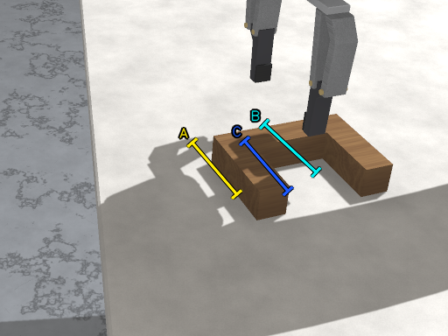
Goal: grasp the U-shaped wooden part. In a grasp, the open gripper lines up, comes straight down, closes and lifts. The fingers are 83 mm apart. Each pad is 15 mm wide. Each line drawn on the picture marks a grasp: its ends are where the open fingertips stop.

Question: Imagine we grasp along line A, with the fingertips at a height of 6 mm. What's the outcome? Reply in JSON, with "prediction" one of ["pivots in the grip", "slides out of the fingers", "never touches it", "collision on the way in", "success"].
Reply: {"prediction": "collision on the way in"}
